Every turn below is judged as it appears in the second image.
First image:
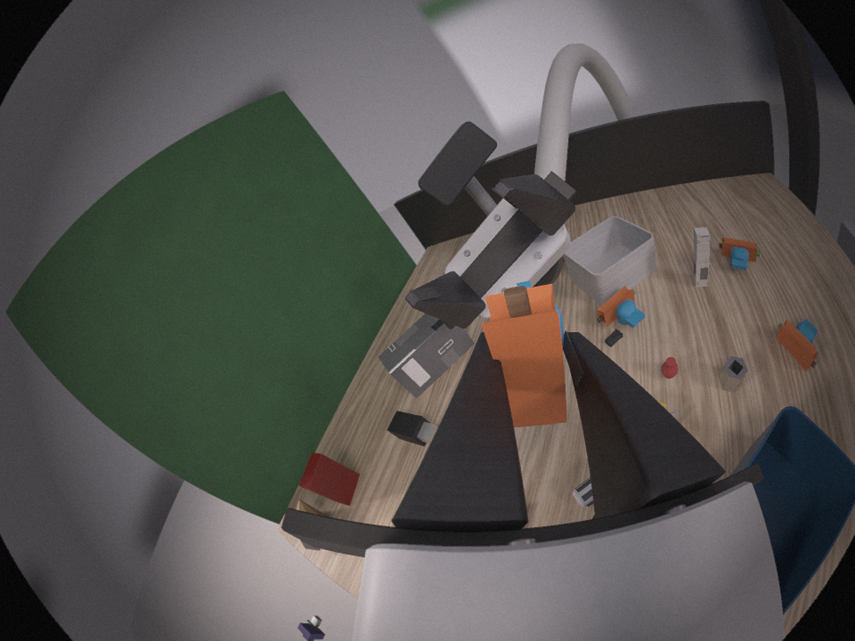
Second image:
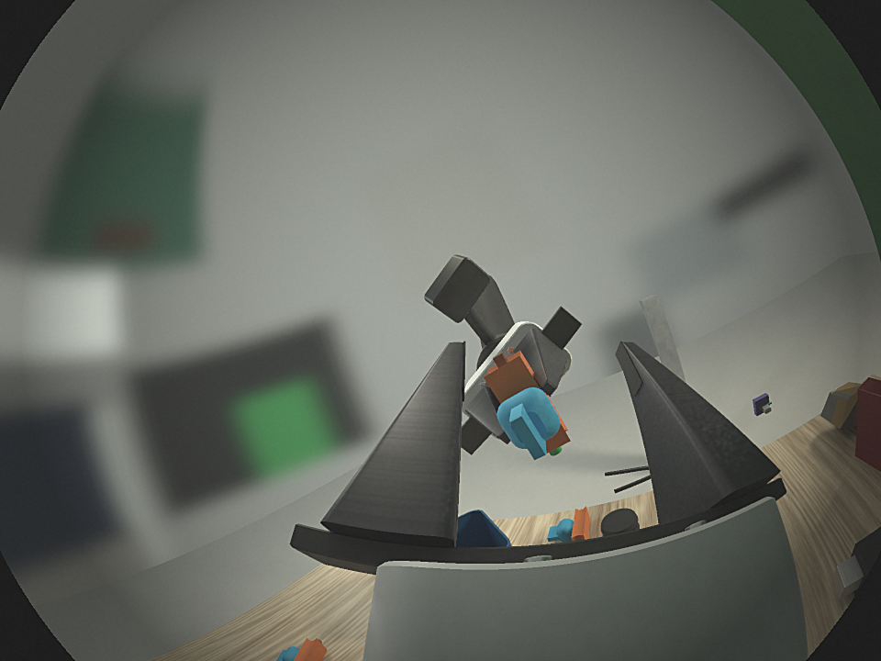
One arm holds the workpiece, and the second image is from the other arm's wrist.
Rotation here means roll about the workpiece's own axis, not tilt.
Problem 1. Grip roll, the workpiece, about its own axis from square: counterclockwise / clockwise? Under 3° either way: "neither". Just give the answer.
Clockwise

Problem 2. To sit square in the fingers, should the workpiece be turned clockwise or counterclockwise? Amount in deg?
Counterclockwise, 18.6°
